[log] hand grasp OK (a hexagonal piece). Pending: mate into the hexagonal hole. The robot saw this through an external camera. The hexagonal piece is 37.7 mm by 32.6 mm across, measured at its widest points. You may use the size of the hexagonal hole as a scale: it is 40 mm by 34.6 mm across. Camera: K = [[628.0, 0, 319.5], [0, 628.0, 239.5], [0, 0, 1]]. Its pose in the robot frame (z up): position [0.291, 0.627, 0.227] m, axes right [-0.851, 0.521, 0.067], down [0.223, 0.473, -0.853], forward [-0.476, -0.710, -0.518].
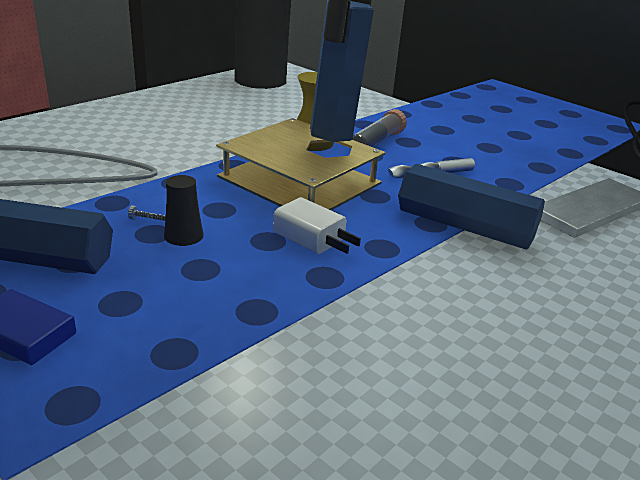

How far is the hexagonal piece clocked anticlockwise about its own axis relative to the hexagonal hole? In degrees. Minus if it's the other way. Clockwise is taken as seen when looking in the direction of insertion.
12

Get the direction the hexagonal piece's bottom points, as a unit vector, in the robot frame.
[0.09, 0.02, -1.00]

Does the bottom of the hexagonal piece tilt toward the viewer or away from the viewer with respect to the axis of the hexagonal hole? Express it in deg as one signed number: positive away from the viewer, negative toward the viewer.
-4

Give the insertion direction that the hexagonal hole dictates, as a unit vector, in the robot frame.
[0.00, 0.00, -1.00]

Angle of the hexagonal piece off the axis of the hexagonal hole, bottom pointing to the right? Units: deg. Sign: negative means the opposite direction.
-4

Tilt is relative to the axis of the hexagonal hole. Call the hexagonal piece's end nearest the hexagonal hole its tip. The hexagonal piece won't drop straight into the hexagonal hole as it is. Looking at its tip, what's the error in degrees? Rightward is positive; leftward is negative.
-4°
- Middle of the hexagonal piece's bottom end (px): (330,135)
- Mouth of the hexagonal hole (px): (329,148)
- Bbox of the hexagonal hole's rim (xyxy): [306, 139, 351, 157]
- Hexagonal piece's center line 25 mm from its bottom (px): (335,104)
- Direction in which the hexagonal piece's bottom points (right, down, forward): [-0.13, 0.88, 0.45]
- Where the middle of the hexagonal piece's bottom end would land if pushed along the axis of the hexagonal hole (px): (329,148)
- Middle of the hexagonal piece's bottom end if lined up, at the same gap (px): (330,134)
